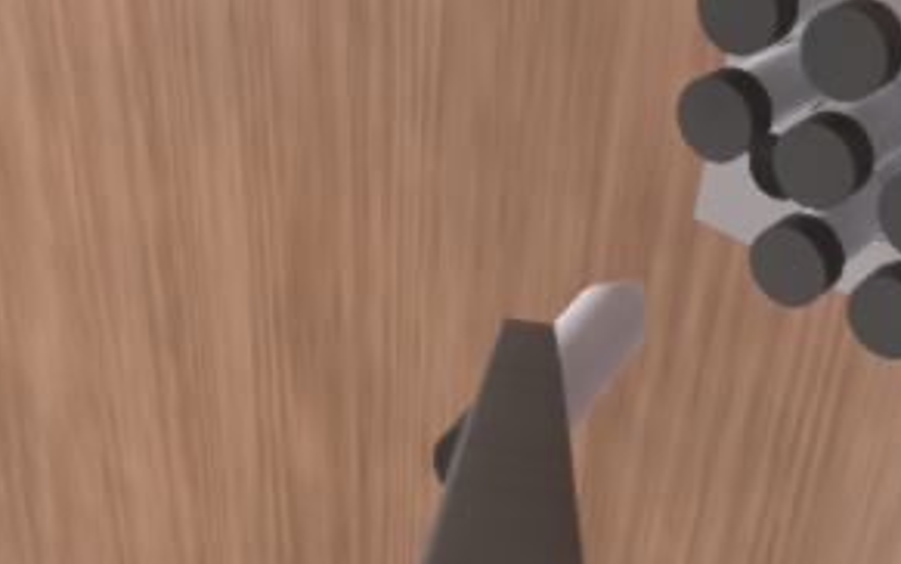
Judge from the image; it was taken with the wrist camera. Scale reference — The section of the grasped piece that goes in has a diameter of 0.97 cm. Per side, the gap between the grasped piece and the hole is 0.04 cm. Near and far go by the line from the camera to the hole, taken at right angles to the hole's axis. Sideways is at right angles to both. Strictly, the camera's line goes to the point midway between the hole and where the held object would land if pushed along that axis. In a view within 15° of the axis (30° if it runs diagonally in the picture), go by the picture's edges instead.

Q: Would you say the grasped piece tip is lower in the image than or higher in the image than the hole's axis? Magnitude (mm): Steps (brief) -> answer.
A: Tip at (637, 286), hole at (778, 167)
Gap along the axis ≈ 38.9 mm
Pushed straight in, it lands at (786, 189)
Its miss has a component of 23.3 px down in the image
Scale that way ≈ 6.61 px/mm
Offset = 23.3 / 6.61 = 3.5 mm
=> Lower, 3.5 mm
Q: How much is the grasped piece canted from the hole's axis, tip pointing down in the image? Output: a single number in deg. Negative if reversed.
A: -10
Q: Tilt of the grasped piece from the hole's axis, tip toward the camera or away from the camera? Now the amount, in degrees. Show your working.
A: Tip at (637, 286)
20 mm back along its center line: (571, 366)
If it were straight, that would be at (538, 350)
The difference has a component of 15.7 px toward the camera
At about 5.6 px/mm, that's 15.7 / 5.6 = 2.8 mm
Its rear end leans asin(2.8 / 20) = 8° that way, so its tip points away from the camera
=> Away, 8°
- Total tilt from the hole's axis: 13°
